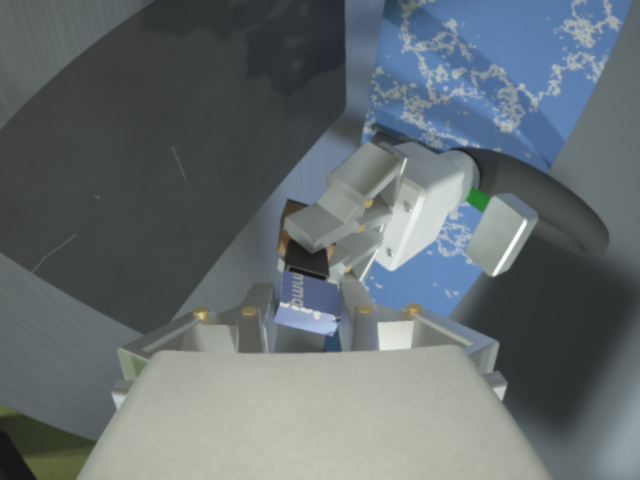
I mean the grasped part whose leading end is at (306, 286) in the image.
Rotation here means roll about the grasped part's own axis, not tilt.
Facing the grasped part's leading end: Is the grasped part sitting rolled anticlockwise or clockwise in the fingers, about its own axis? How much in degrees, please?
anticlockwise, 20 deg
